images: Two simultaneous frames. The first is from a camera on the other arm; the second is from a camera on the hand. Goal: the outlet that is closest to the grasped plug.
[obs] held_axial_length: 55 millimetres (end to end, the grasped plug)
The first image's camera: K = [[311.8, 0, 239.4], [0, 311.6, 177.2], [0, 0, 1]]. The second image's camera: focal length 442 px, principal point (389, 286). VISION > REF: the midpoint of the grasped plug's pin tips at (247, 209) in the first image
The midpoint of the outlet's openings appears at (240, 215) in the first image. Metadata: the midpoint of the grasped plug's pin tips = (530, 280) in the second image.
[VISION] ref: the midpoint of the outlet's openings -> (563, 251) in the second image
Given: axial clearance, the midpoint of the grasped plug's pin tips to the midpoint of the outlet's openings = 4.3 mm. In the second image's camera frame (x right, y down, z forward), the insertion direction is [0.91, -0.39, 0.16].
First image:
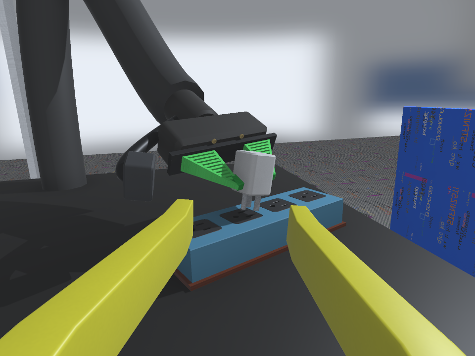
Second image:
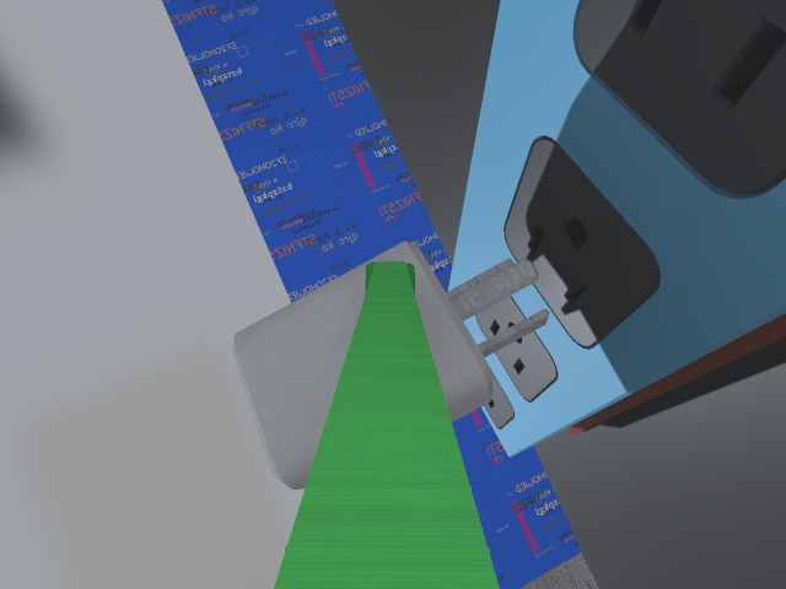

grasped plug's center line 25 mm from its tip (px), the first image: (251, 183)
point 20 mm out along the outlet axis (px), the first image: (240, 195)
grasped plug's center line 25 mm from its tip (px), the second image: (417, 342)
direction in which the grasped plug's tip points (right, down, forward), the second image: [0.88, -0.48, -0.02]
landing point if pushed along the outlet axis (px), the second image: (549, 272)
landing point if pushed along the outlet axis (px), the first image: (247, 213)

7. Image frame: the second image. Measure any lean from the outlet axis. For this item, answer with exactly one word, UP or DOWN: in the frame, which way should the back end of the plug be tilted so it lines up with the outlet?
UP

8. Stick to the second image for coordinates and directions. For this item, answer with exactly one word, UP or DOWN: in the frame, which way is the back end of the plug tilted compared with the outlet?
DOWN

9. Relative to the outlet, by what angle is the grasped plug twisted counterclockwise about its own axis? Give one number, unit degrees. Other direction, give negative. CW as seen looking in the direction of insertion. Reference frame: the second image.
0

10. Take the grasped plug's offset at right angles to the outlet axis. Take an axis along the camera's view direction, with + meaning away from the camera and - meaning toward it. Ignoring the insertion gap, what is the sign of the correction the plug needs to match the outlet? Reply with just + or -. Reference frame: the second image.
-

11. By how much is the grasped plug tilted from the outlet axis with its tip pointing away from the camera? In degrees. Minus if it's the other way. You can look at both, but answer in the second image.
-11

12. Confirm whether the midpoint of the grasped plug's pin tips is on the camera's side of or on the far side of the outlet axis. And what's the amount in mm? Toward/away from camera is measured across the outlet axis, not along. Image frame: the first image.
5 mm to the far side

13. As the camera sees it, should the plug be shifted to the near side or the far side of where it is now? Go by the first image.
the near side

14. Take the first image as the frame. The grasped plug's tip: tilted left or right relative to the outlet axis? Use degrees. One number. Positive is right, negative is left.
-9

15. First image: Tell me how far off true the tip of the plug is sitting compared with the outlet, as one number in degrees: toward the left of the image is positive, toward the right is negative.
9°
